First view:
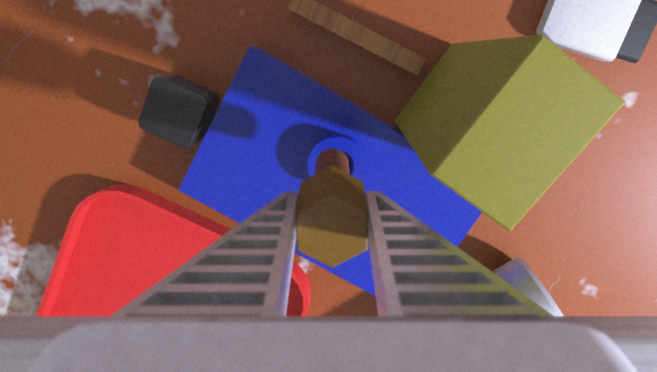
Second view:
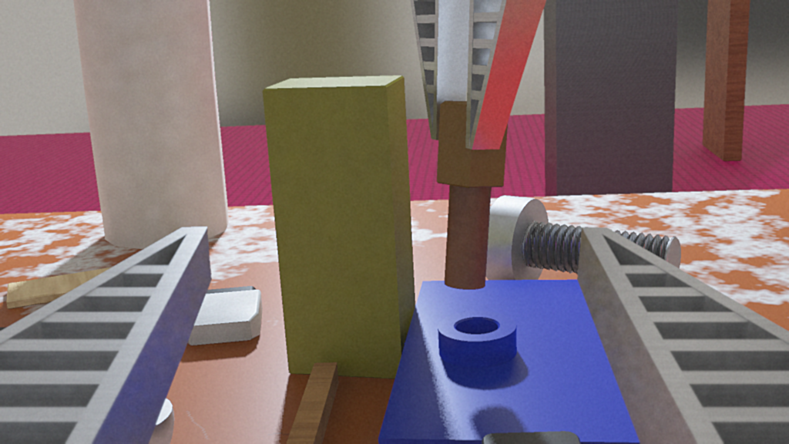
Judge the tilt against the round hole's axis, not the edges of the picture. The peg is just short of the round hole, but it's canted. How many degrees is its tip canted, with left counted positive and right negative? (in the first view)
+2°
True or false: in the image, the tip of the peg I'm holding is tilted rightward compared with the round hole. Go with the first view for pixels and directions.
False
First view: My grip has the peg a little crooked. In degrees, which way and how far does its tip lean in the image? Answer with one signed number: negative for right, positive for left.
2°
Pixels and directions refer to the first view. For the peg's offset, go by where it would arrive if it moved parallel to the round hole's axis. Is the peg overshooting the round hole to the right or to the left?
left
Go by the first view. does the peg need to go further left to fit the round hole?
no
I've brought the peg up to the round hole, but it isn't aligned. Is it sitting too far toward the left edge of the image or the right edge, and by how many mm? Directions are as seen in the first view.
The left edge, 1.4 mm
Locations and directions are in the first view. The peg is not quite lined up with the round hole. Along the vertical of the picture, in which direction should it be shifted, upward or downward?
Downward
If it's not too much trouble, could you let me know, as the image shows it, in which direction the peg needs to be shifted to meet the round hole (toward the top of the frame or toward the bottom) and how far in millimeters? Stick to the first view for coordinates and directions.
Toward the bottom of the frame, 4.4 mm
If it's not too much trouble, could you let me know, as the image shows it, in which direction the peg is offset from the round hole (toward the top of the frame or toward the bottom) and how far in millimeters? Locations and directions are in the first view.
Toward the top of the frame, 4.4 mm
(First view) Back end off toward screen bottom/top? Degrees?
Toward screen bottom, 7°
